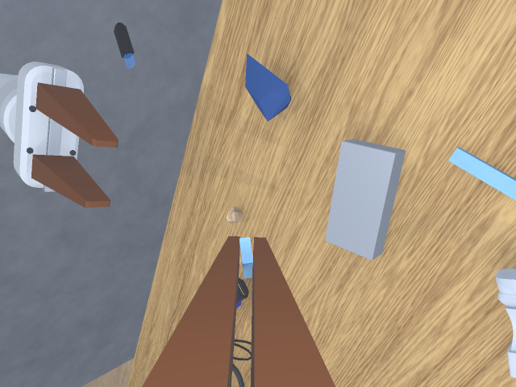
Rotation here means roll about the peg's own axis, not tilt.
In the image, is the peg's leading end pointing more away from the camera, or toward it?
away
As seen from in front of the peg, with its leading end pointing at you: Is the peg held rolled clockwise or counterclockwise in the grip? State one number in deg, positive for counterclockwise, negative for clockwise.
-10
